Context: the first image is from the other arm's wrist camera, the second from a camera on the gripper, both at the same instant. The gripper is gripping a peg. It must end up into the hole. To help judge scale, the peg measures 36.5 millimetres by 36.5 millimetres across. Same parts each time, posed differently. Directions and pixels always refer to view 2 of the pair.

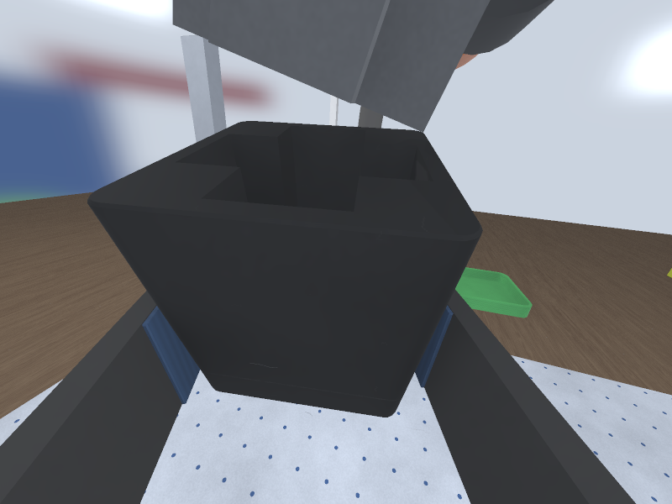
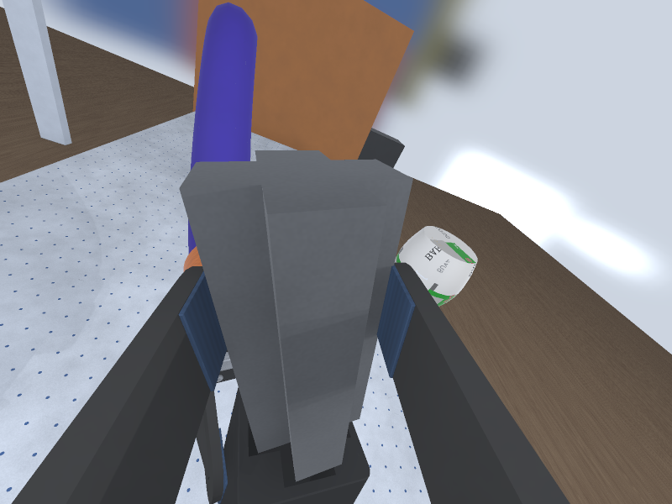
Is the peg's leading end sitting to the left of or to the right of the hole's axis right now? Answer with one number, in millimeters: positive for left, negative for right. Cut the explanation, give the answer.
-1.6
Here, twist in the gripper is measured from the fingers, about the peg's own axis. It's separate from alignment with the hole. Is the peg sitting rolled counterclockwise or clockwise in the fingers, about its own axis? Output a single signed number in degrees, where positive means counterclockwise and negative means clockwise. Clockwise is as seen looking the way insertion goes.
11.6
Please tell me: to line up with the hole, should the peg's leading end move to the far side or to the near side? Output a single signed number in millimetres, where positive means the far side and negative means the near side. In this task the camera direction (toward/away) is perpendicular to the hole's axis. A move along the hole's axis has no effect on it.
2.9
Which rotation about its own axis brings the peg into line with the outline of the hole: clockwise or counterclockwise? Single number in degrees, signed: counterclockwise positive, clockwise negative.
-0.1
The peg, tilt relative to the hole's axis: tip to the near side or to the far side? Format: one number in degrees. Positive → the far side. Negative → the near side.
15.8
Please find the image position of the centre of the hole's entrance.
[299, 421]
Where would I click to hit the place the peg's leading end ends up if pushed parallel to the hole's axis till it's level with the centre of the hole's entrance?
[300, 429]
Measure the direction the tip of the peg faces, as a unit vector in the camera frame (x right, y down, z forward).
[-0.05, 0.84, 0.54]

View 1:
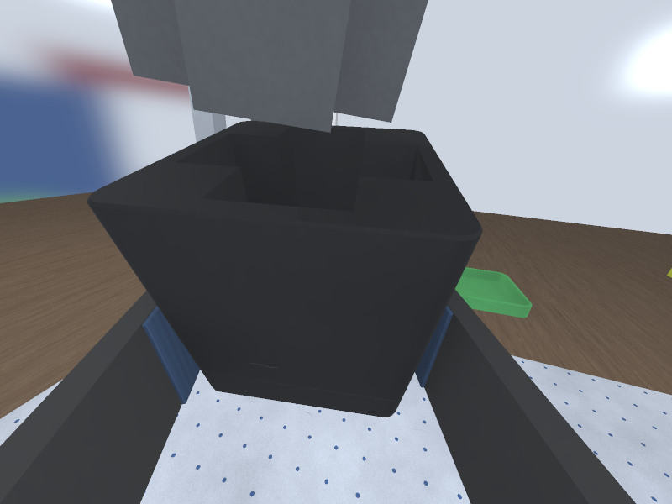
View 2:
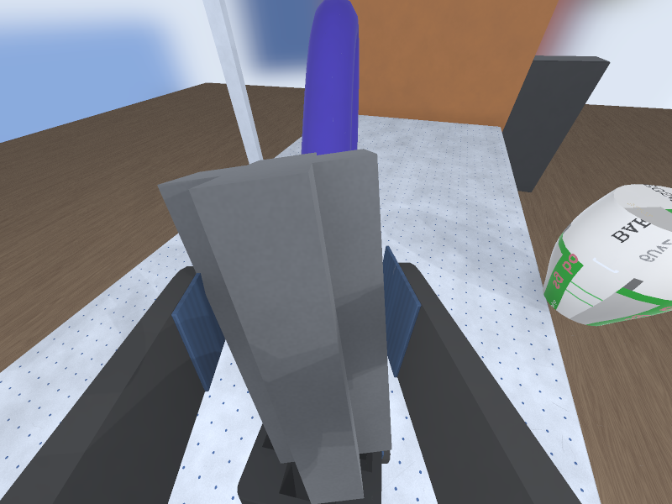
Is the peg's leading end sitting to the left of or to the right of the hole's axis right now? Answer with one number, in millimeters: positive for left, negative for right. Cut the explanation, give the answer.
-5.2
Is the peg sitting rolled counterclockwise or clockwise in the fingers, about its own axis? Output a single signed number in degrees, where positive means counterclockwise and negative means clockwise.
-3.8
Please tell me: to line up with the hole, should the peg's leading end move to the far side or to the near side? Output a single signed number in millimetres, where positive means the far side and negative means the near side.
4.2
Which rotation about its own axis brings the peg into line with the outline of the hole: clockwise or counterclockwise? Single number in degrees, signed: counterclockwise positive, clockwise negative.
-12.8
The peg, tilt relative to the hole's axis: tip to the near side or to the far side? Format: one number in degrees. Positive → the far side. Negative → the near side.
-3.1
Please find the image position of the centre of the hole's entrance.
[321, 430]
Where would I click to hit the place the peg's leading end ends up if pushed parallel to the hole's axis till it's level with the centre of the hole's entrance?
[334, 443]
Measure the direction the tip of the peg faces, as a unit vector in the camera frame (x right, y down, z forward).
[0.13, 0.89, 0.44]

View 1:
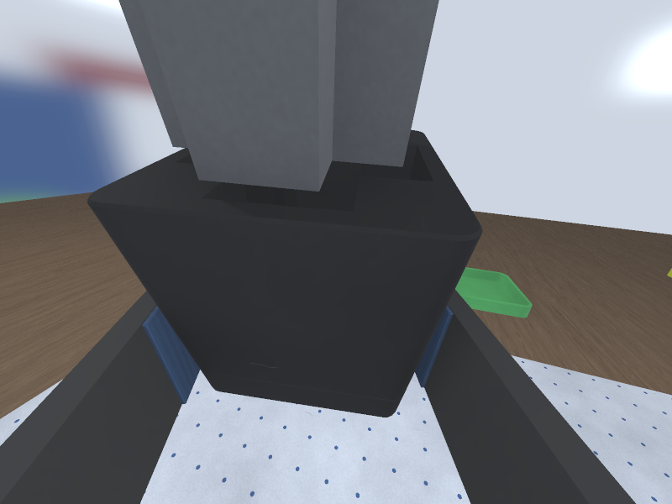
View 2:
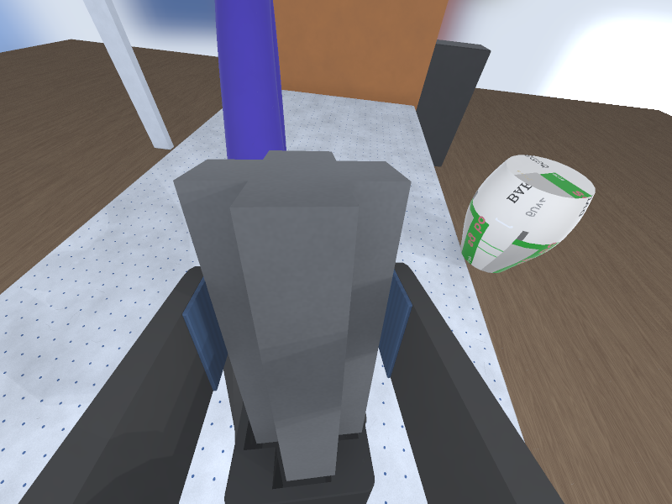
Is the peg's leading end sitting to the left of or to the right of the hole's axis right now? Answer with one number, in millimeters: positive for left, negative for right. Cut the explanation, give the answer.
-2.7
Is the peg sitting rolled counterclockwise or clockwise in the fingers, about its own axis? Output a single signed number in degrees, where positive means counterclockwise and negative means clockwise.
0.0
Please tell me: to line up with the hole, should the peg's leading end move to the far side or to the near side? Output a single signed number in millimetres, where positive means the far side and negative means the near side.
0.6
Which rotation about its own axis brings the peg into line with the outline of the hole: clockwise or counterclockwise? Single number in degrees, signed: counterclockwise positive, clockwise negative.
0.0
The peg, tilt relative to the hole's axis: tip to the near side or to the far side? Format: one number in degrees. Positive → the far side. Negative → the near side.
-0.8
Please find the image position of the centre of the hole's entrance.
[302, 415]
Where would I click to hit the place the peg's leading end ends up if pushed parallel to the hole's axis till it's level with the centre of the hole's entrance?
[310, 416]
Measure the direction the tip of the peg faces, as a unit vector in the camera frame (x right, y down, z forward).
[-0.03, 0.85, 0.53]
